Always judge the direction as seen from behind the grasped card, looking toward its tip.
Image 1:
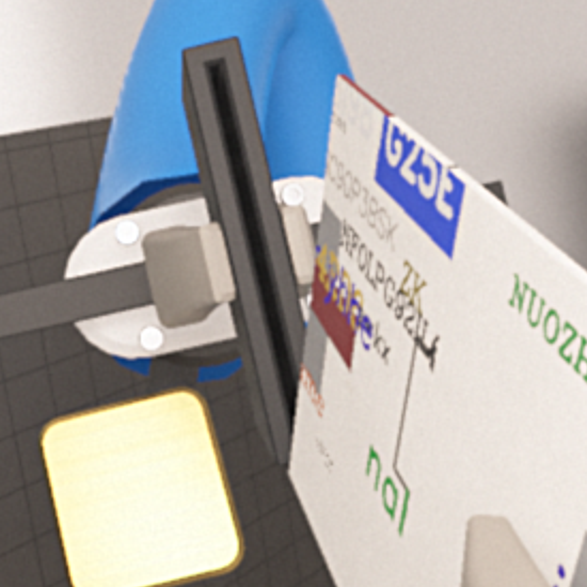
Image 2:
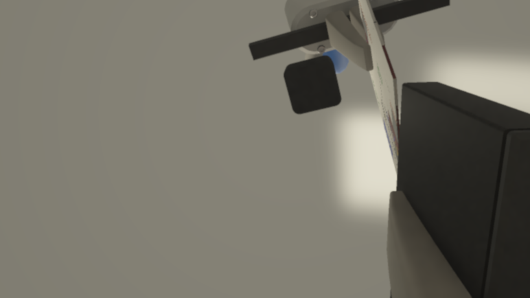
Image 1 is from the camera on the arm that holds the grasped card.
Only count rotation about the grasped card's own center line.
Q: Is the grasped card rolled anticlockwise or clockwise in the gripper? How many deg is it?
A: 2° clockwise
